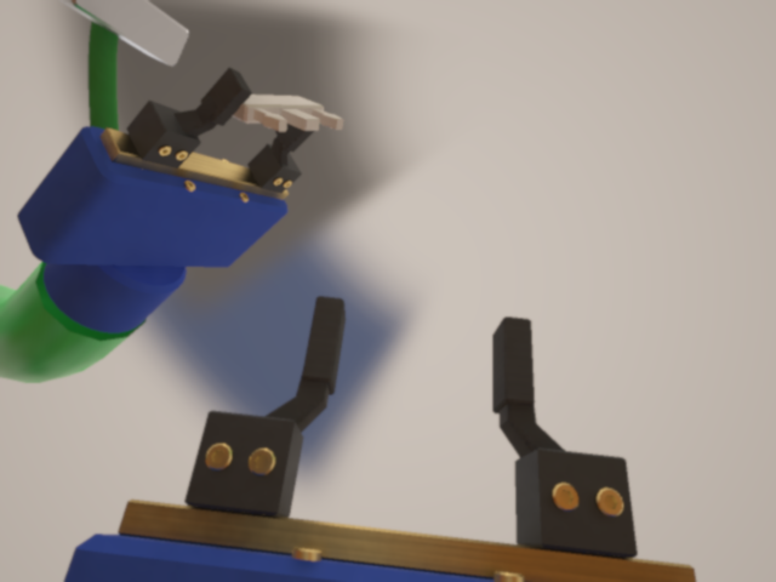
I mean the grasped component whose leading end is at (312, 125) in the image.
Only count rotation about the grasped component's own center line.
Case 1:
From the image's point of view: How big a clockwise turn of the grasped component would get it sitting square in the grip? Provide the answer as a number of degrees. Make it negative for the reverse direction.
+19

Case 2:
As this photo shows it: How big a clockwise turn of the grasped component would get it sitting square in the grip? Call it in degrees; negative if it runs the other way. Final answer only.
+19

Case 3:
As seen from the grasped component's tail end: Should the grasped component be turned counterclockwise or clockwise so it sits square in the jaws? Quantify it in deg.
counterclockwise, 19 degrees
